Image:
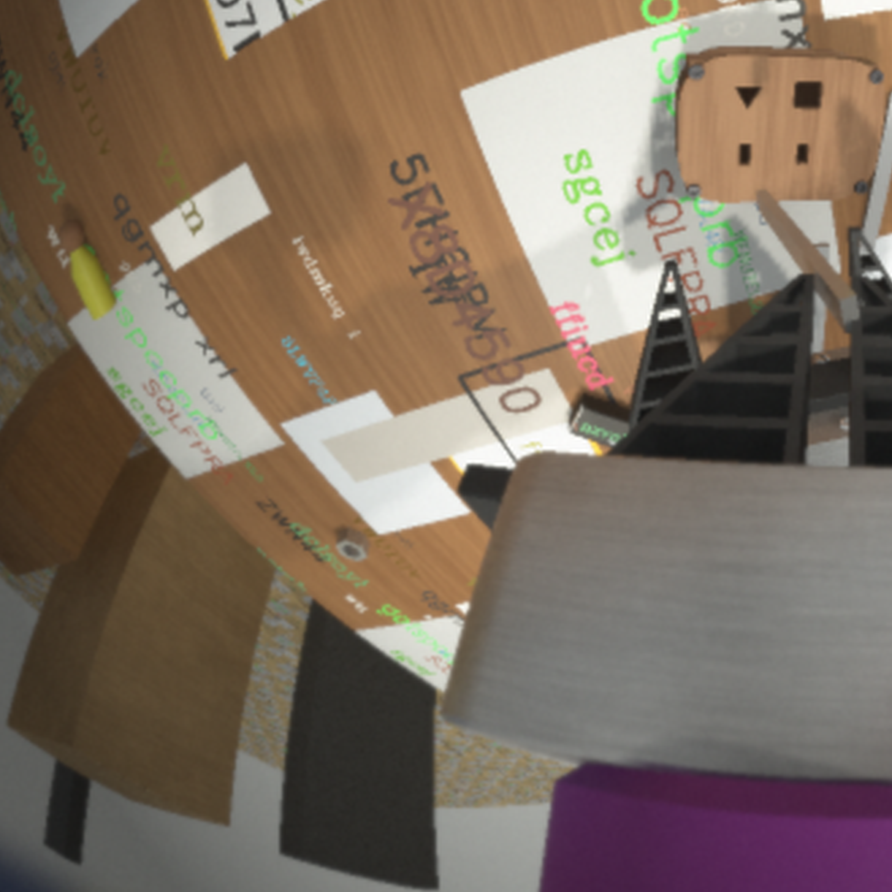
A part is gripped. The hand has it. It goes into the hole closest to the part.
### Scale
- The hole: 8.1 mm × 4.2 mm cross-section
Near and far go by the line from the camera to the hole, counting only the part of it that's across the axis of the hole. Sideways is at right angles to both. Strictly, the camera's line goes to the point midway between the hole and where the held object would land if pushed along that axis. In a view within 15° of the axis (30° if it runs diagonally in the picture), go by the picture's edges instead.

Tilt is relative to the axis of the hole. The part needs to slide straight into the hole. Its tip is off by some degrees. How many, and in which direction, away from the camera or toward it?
8 degrees, away from the camera.

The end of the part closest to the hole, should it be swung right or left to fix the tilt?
It should be swung right.
